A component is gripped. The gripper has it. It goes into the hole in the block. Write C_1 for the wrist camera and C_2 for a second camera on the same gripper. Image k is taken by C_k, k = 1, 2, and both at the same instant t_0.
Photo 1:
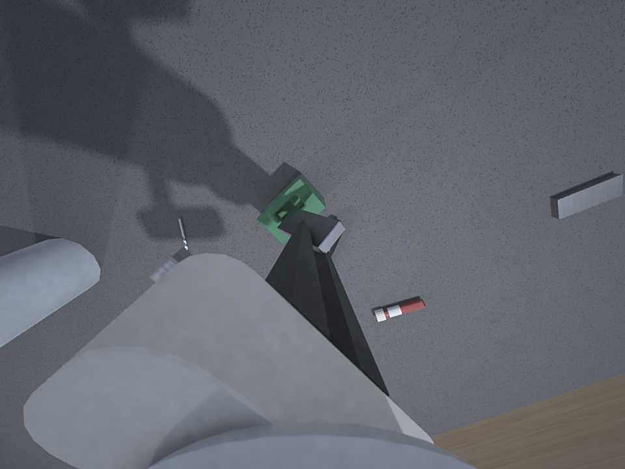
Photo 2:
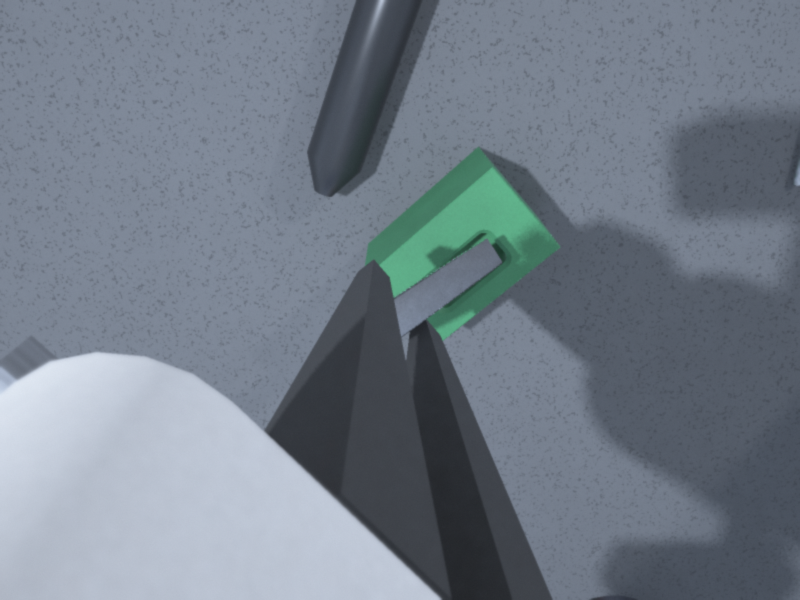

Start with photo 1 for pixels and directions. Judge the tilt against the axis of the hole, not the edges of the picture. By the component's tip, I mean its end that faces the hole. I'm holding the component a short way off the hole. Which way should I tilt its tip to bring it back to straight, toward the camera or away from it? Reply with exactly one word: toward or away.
toward

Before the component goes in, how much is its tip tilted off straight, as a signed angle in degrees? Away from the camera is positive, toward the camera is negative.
+17°

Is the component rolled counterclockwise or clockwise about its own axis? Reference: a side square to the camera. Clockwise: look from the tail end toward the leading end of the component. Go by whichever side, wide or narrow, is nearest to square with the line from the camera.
clockwise

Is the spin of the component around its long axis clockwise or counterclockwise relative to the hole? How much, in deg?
clockwise, 3°

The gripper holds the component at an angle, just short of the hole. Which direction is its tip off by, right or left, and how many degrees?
Left, 31 degrees

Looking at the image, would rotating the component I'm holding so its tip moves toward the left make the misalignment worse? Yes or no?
Yes

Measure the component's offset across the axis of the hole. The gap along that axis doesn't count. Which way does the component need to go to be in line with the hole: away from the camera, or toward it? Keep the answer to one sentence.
It needs to go toward the camera.

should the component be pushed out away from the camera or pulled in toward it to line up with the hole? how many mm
pulled in toward the camera, 5.8 mm

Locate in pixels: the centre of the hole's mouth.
(289, 210)

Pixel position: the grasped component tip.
(288, 220)

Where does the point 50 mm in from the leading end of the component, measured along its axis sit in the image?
(321, 233)

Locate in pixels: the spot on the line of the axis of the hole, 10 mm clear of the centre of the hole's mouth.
(288, 213)

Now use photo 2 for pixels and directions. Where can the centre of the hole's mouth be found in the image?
(464, 272)

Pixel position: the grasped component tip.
(467, 266)

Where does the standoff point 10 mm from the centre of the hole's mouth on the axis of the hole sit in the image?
(467, 283)

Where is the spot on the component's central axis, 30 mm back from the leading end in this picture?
(416, 302)

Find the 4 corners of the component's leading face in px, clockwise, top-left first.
(436, 271), (487, 239), (501, 261), (449, 292)

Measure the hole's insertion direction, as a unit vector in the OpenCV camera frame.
[0.00, -0.38, 0.93]

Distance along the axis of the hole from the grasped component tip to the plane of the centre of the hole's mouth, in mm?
11.7 mm

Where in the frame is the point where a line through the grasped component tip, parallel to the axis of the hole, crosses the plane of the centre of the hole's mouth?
(464, 255)

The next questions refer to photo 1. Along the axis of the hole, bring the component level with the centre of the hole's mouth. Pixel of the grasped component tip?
(289, 216)
